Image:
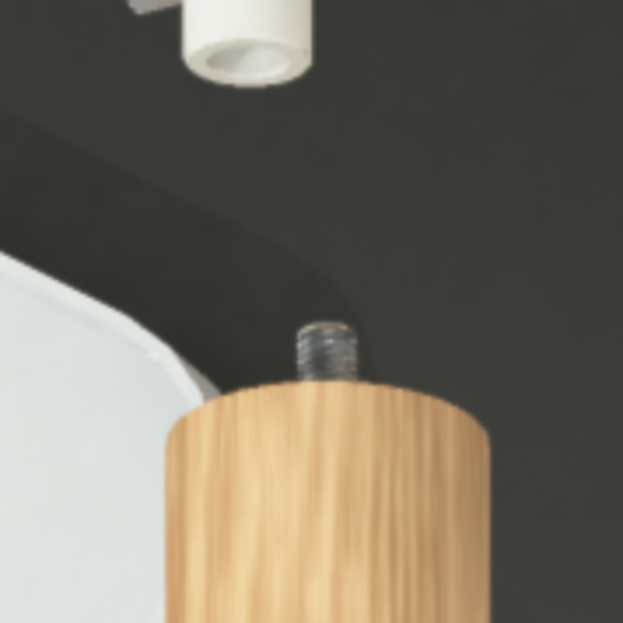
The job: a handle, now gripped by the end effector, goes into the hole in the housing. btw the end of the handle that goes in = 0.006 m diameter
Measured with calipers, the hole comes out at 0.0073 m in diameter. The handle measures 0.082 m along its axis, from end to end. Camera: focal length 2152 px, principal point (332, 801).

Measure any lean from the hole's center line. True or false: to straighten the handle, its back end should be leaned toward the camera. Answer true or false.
false

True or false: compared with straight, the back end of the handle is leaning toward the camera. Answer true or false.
true

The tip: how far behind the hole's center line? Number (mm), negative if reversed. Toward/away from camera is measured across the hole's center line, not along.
3

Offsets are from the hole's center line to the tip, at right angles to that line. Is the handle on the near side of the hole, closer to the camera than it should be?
No

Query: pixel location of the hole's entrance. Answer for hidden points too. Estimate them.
(248, 62)

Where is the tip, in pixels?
(327, 334)

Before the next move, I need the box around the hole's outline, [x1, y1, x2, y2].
[210, 47, 285, 77]

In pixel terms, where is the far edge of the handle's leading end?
(327, 347)

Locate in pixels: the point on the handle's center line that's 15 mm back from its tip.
(327, 479)

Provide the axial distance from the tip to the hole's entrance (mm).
26 mm

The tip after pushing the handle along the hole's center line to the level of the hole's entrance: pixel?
(327, 76)

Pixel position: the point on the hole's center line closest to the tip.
(247, 325)
